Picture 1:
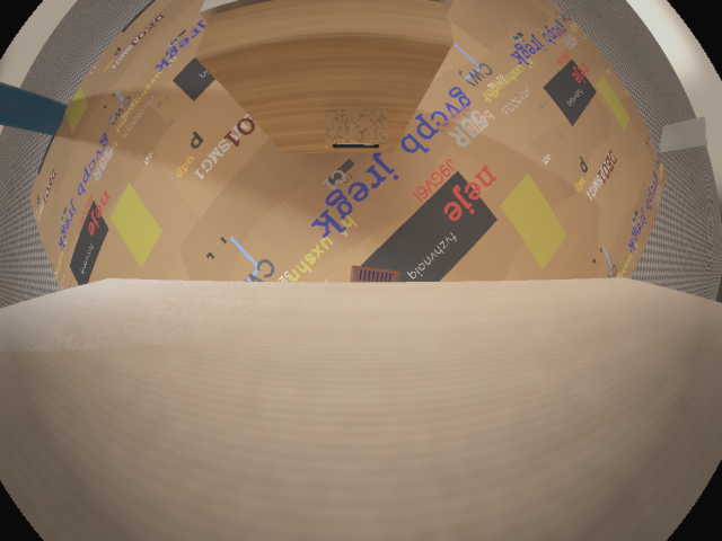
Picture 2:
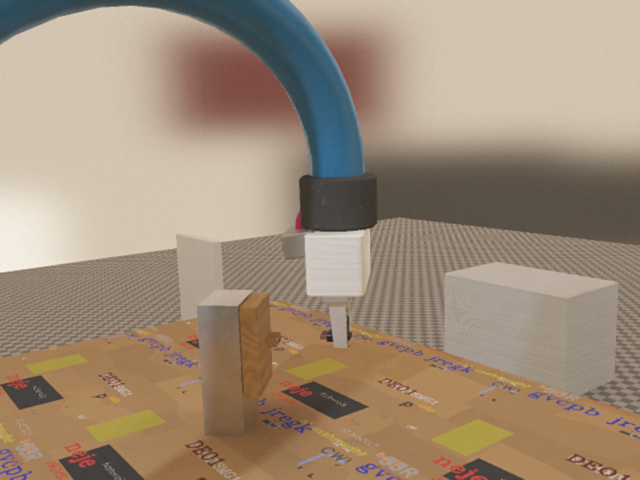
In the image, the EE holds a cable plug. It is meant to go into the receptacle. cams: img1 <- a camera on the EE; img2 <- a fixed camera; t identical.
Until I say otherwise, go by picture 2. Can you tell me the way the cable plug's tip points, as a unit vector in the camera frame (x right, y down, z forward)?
[-0.97, -0.01, 0.25]
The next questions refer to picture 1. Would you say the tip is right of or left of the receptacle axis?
Right
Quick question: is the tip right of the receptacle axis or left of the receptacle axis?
Right
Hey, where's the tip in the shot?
(375, 268)
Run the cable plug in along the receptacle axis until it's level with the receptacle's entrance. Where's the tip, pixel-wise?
(375, 142)
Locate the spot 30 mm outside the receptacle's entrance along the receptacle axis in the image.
(355, 229)
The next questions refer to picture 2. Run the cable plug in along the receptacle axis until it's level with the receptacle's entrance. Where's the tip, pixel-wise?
(279, 334)
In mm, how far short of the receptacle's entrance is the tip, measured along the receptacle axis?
43.1 mm
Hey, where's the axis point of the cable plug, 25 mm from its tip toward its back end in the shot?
(346, 335)
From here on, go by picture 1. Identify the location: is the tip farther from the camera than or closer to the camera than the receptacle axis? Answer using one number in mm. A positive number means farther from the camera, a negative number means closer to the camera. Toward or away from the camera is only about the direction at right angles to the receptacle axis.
-3.2
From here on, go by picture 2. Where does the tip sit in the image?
(321, 334)
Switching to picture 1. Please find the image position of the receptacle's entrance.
(355, 145)
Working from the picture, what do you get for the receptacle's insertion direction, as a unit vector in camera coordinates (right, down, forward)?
[0.00, -0.99, -0.14]
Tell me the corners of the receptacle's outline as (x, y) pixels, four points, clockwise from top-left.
(332, 143), (379, 144), (378, 148), (333, 148)
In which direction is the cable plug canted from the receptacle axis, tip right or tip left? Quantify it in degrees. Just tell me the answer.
Right, 7°
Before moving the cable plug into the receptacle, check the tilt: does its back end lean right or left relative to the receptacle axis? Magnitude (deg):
Left, 7°
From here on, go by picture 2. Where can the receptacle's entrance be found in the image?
(278, 339)
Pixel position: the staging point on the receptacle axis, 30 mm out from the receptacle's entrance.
(308, 340)
